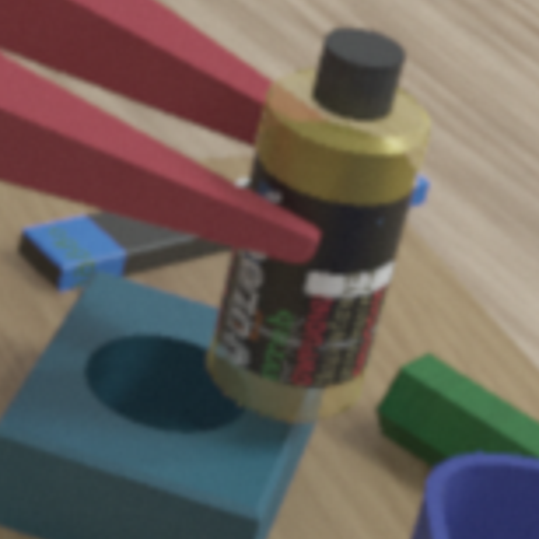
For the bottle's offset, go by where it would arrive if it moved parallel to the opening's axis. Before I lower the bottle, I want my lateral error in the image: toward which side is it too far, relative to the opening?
The right.

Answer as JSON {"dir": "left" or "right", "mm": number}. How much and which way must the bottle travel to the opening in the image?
{"dir": "left", "mm": 22.9}
